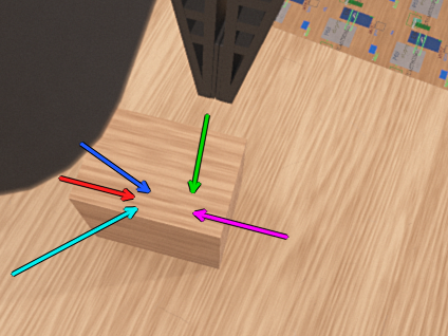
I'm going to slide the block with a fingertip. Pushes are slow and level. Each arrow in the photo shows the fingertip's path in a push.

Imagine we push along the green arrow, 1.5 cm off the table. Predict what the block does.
It slides, and turns clockwise by about 15° (seen from above).
